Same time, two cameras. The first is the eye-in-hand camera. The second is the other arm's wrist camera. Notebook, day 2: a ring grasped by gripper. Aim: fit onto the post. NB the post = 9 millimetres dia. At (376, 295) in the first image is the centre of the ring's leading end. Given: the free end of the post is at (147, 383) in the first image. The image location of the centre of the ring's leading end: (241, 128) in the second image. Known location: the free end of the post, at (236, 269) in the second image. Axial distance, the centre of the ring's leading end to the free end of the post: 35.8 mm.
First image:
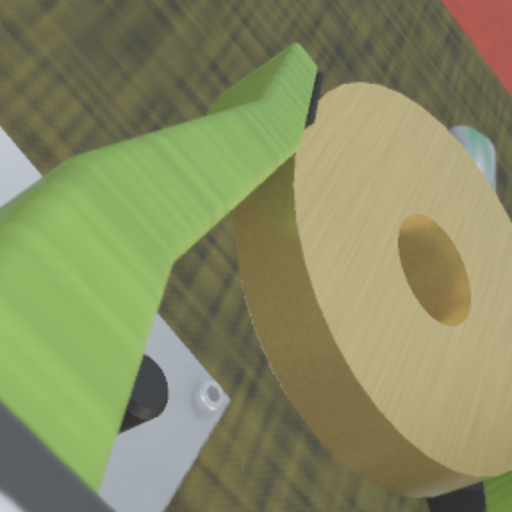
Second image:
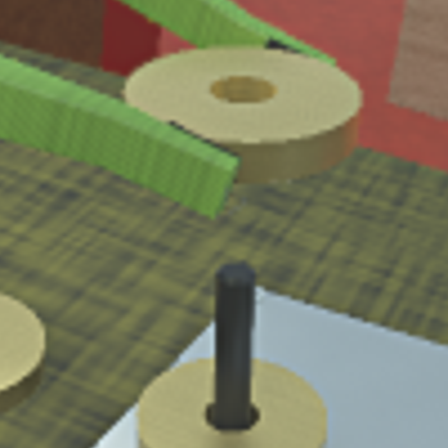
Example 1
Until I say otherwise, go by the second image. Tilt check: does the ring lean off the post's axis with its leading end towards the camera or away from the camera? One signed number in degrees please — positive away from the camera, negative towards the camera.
0
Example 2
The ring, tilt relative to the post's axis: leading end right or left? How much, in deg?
Right, 1°
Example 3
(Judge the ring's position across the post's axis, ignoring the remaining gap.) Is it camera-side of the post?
Yes.
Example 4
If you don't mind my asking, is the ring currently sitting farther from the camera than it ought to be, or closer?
closer
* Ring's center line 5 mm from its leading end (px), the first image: (410, 280)
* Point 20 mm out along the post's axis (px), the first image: (258, 330)
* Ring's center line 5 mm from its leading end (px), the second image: (242, 106)
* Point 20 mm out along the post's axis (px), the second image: (239, 189)
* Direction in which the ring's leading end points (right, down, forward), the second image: [-0.05, 0.87, 0.49]
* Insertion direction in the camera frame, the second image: [-0.06, 0.87, 0.48]
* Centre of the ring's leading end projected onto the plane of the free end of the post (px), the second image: (236, 278)
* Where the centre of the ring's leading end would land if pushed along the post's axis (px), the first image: (167, 392)
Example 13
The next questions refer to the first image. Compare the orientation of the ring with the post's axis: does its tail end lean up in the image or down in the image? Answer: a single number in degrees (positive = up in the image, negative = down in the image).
-1
